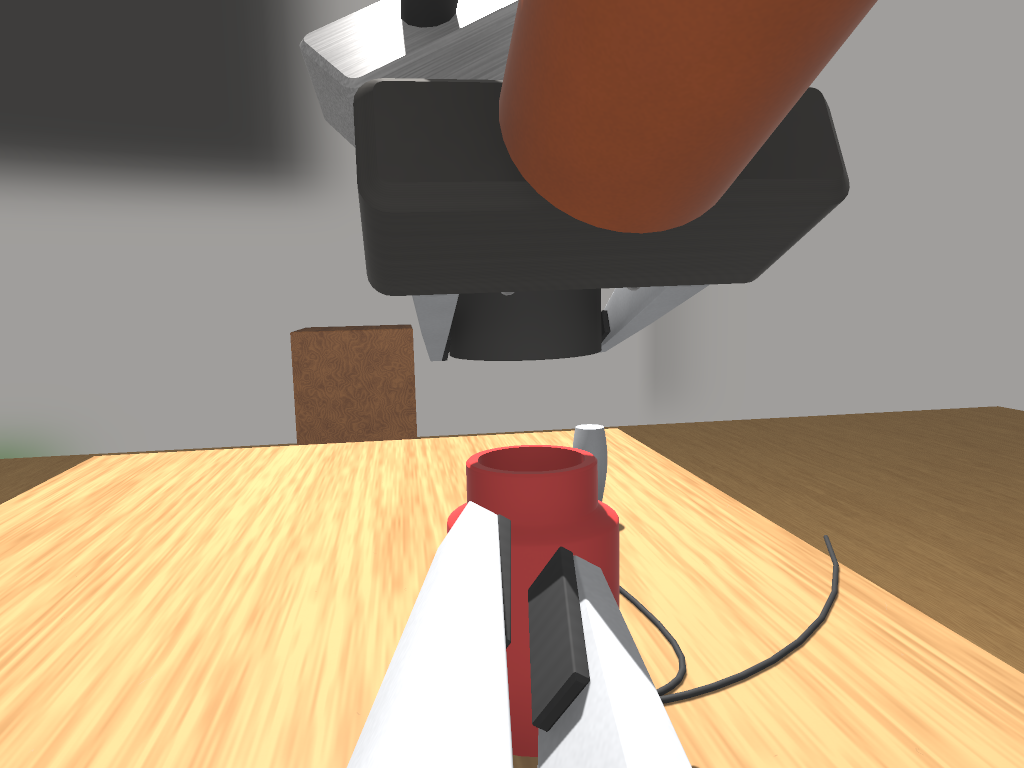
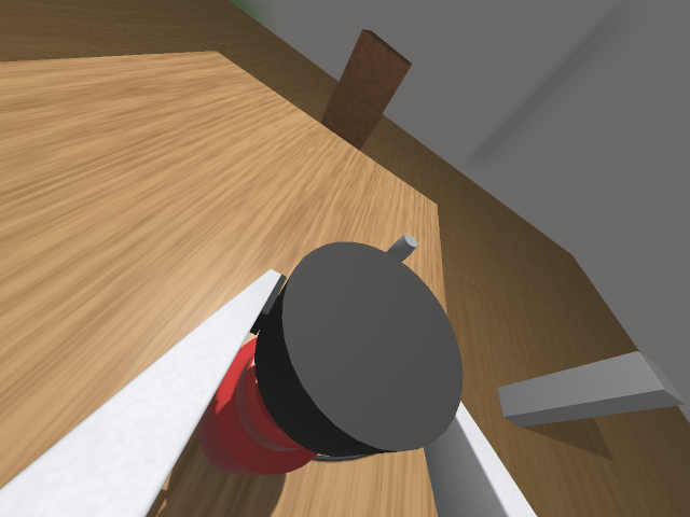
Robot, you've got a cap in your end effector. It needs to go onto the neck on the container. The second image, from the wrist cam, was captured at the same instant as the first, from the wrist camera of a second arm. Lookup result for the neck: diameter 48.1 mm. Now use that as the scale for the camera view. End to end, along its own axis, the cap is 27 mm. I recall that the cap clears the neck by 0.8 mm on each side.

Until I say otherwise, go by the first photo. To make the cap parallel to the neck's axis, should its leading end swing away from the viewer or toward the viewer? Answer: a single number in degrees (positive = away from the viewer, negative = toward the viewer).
-1
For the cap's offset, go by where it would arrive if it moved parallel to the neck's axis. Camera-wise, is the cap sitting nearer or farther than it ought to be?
nearer
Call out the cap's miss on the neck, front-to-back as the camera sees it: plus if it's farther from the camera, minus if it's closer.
-2.0 mm
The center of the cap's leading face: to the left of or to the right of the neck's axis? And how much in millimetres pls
Left, 1.4 mm
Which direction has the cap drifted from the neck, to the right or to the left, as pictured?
It has drifted to the left.
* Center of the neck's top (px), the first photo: (531, 458)
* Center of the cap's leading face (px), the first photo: (525, 352)
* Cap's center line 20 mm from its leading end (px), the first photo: (523, 295)
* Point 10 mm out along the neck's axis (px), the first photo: (531, 431)
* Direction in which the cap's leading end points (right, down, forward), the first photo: [0.03, 0.99, 0.14]
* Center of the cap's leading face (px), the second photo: (337, 353)
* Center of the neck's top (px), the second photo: (301, 380)
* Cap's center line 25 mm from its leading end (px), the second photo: (380, 324)
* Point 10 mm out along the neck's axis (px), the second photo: (310, 374)
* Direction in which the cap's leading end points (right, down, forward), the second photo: [-0.47, 0.57, 0.67]
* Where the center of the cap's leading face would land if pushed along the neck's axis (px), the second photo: (296, 382)
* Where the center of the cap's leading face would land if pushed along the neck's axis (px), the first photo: (527, 459)
